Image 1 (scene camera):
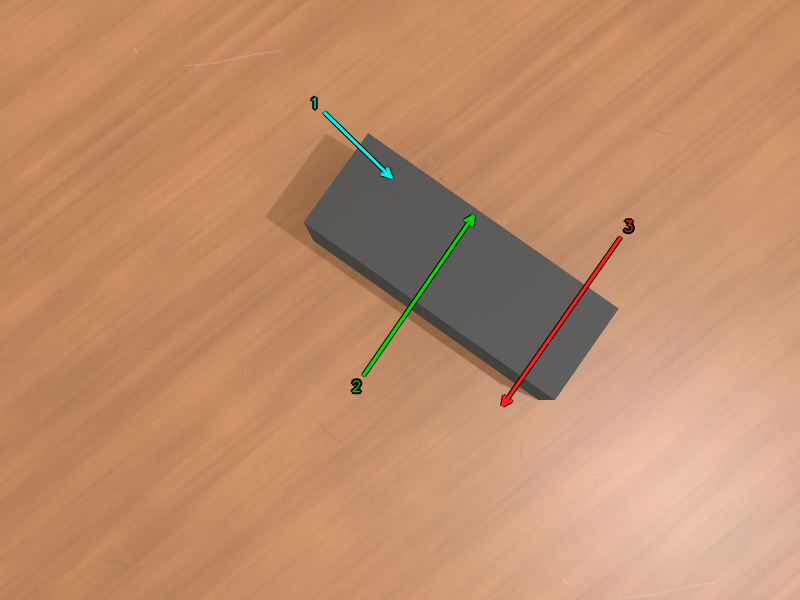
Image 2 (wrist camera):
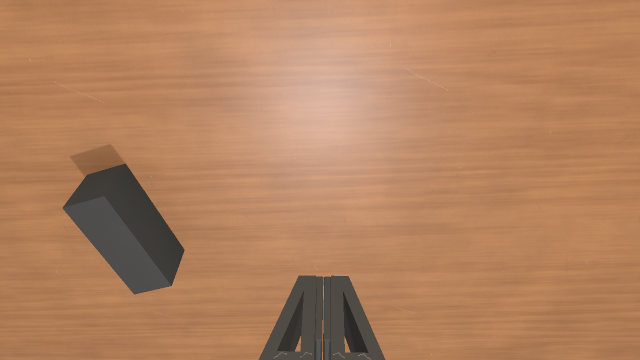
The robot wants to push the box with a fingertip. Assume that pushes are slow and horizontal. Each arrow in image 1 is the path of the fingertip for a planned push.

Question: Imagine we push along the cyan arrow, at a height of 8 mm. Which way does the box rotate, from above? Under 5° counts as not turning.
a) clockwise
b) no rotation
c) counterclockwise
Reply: b
